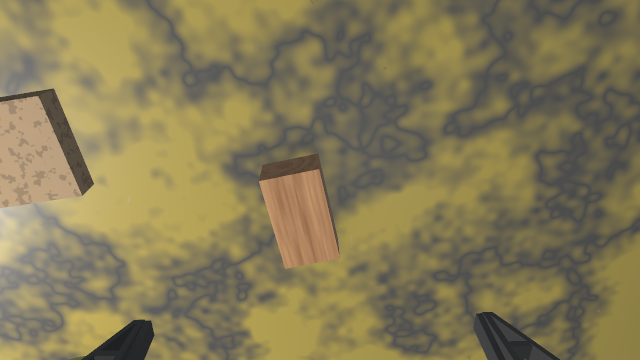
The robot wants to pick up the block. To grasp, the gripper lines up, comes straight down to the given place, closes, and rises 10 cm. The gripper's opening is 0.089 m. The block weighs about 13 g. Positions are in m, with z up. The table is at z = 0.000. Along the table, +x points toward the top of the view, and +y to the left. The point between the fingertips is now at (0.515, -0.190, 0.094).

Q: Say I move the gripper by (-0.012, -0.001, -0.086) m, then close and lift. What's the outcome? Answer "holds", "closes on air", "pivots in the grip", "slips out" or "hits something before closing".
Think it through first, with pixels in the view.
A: Open fingertips: (217, 209) and (409, 205)
Their height above the table: 0.008 m
Way in: clear.
The fingers overlap it by 0.010 m from their tips.
Width at the pads: 0.027 m
Once gripped, the pads press on it about 10° from head-on.
Weight: about 13 g
Center of mass: (301, 211), 0.002 m horizontally from the middle of where it's gripped
The pads can hold that.
Answer: holds

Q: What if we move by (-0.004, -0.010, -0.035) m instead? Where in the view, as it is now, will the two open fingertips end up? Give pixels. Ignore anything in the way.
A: (213, 261) and (466, 256)

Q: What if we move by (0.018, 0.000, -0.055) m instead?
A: (192, 181) and (431, 177)

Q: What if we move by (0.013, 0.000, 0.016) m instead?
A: (122, 334) and (505, 325)

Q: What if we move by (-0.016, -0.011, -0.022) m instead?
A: (214, 316) and (477, 310)
